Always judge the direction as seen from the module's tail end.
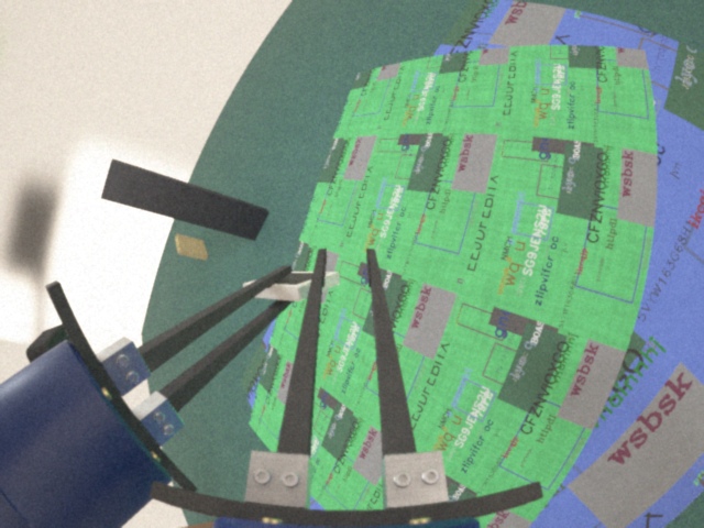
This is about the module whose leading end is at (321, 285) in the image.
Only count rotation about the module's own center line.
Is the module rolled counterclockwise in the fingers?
Yes
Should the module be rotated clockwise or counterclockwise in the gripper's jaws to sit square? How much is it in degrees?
Clockwise, 13.5°
